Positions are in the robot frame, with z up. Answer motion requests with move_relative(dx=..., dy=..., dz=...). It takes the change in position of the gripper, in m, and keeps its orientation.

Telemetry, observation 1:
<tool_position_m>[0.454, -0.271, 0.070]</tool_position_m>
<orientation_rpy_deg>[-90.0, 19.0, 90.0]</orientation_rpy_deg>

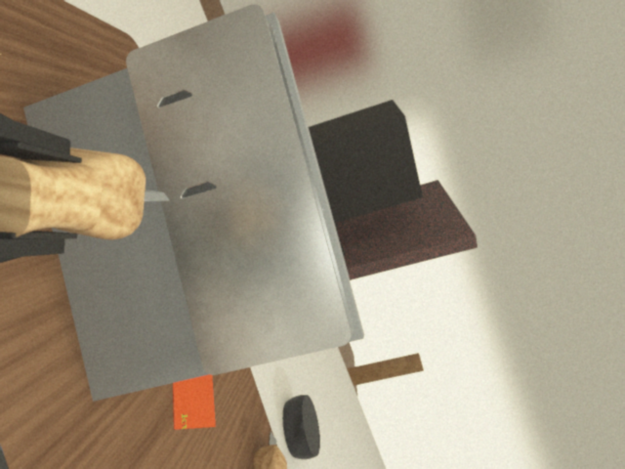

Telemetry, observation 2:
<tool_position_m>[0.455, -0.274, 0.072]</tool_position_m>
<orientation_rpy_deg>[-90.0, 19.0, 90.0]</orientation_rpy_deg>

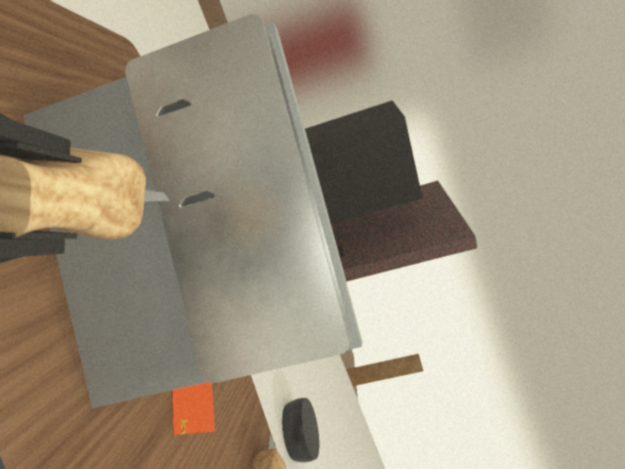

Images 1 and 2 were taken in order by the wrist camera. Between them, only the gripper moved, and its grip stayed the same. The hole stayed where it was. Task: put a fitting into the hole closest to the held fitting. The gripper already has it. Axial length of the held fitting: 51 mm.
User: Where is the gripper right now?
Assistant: [0.455, -0.274, 0.072]
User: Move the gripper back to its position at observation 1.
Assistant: move_relative(dx=-0.001, dy=0.003, dz=-0.002)
